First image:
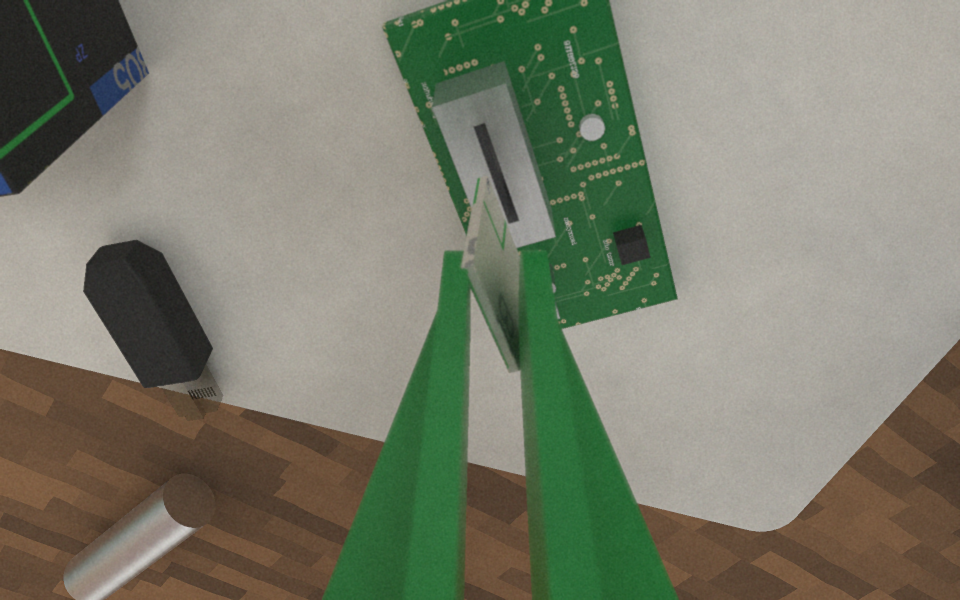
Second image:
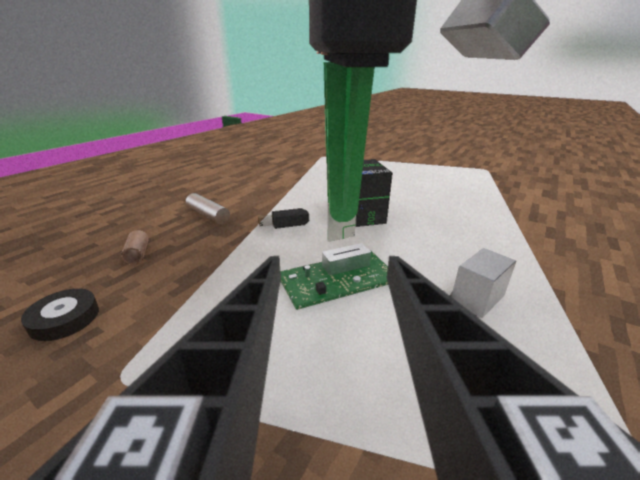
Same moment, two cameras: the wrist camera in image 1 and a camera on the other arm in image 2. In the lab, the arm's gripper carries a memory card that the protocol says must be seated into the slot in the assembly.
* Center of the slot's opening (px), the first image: (497,175)
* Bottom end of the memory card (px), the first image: (502,226)
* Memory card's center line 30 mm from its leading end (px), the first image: (492,315)
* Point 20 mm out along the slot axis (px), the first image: (498,221)
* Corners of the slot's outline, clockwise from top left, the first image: (473,126), (485,122), (519,220), (508,224)
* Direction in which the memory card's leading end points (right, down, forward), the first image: [0.08, -0.58, 0.81]
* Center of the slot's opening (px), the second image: (346,251)
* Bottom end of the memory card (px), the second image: (341,238)
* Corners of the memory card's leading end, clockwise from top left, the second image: (327,241), (353,235), (354,236), (328,242)
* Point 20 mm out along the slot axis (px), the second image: (347,230)
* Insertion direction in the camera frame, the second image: [-0.01, 0.87, 0.49]
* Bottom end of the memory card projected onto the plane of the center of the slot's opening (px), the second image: (340,252)
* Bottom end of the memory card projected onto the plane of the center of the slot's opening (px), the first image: (501,196)

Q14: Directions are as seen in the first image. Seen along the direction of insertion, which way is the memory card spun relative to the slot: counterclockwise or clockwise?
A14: It's spun counterclockwise.

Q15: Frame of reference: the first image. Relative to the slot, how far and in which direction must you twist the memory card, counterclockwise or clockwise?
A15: Twist it 1.6° clockwise.

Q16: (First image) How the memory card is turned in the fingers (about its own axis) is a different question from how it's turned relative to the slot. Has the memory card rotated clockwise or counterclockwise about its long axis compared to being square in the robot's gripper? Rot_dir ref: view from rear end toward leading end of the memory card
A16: Counterclockwise

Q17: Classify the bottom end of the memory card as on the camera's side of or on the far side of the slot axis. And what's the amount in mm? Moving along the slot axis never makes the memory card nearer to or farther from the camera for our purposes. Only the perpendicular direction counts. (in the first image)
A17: Far side, 5 mm

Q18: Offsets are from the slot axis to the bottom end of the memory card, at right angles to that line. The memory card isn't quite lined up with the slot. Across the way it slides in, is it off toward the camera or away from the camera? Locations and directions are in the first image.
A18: away

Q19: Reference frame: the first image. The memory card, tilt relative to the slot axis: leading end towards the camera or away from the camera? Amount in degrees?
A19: Towards, 0.3°

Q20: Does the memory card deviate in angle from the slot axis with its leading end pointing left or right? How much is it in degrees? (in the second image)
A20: Right, 1.2°

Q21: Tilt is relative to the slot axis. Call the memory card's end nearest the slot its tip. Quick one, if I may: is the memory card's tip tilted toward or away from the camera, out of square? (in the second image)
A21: Toward
